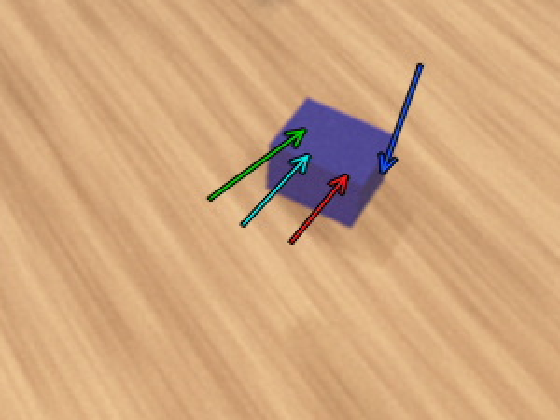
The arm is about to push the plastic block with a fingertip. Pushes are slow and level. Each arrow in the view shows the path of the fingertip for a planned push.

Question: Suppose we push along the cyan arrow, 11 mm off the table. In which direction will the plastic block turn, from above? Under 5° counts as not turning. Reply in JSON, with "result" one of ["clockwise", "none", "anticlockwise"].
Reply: {"result": "clockwise"}
